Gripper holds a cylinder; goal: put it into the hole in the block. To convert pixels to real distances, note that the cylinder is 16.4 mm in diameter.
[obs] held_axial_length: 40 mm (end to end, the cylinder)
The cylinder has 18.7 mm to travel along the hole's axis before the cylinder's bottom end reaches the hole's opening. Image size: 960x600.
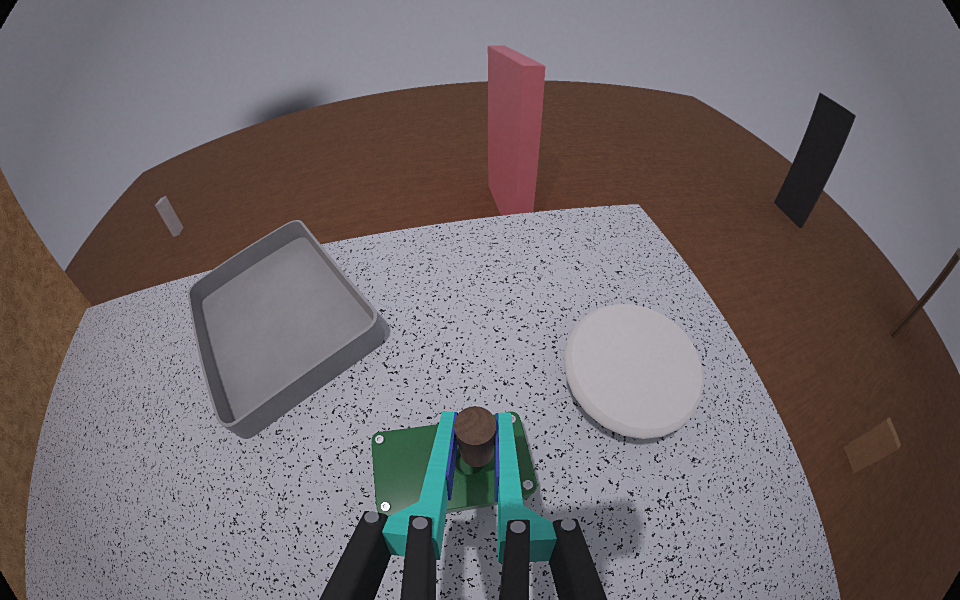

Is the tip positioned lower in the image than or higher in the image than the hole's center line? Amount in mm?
1.0 mm lower
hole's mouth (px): [469, 458]
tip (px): [476, 451]
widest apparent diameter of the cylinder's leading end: 33 px
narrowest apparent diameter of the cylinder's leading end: 31 px
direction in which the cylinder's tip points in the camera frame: [0.01, 0.65, 0.76]
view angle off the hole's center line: 14°
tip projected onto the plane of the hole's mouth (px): [477, 459]
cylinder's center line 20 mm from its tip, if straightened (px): [475, 440]
